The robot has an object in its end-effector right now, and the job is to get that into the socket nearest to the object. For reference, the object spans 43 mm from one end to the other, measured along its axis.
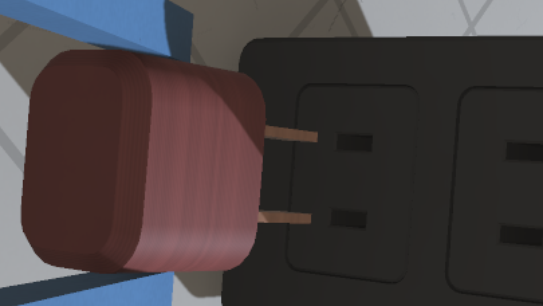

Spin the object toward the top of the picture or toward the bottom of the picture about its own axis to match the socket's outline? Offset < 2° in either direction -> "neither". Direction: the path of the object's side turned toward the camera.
neither
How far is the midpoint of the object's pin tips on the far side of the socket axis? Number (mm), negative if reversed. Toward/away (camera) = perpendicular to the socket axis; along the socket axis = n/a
1
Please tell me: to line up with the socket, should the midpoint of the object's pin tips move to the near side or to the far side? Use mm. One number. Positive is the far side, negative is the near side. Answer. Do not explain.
-1
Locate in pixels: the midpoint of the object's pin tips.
x=300, y=177
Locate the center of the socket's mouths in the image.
x=349, y=180
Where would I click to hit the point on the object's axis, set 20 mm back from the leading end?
x=205, y=169
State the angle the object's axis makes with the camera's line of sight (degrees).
41
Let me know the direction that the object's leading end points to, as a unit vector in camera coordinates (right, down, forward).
[0.51, 0.05, 0.86]
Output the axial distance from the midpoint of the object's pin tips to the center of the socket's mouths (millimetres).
12
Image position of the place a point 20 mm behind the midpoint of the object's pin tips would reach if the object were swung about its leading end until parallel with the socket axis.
x=206, y=170
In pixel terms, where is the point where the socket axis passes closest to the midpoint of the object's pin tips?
x=302, y=177
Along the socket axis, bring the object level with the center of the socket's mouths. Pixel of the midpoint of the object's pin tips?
x=347, y=180
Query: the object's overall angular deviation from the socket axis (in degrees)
1
